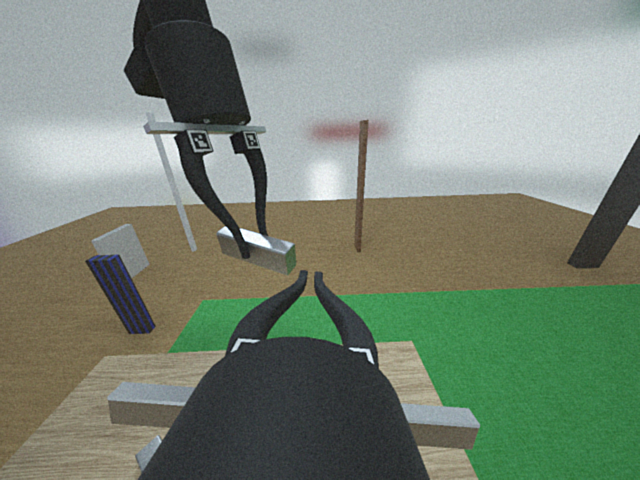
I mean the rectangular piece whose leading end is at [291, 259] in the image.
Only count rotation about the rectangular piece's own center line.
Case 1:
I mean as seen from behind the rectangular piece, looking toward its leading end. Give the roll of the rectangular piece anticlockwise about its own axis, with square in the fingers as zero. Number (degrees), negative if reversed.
-8

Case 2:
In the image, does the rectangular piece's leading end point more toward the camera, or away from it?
toward

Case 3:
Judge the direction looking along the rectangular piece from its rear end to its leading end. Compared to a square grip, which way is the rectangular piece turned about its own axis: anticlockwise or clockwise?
clockwise
